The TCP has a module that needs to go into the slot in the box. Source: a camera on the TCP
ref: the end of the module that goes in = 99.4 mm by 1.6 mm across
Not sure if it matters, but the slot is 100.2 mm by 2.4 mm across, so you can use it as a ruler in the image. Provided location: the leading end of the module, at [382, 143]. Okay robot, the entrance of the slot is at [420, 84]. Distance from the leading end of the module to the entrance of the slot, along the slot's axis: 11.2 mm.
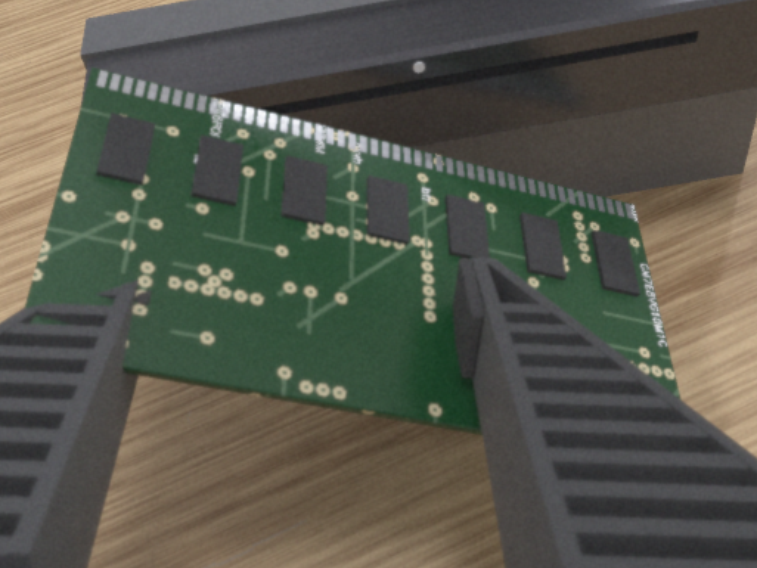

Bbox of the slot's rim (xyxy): [155, 32, 688, 136]
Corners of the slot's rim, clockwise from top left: [155, 125], [688, 32], [686, 43], [159, 136]
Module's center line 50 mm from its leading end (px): [386, 400]
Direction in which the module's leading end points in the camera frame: [0.01, -0.78, 0.62]
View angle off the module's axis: 45°
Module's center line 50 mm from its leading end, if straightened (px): [431, 379]
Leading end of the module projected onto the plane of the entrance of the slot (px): [373, 104]
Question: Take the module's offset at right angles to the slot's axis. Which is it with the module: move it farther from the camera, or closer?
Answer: Move it closer to the camera, 2 mm.
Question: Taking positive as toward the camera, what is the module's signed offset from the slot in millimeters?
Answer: -2 mm
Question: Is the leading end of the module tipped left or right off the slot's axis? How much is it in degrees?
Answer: Right, 8°
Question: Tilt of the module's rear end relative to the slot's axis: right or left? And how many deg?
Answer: Left, 8°
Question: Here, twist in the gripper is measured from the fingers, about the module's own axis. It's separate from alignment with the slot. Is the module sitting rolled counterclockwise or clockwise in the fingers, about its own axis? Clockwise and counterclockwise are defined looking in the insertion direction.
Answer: Clockwise
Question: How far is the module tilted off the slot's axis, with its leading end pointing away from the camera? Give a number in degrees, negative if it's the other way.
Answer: -4
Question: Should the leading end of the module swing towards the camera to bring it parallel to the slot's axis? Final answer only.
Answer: No
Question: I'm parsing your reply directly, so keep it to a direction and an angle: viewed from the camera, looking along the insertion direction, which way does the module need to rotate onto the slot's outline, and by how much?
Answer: counterclockwise 26°
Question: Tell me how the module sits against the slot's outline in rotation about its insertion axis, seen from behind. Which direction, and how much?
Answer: Clockwise, 26 degrees
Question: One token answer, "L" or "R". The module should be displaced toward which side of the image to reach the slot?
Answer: R
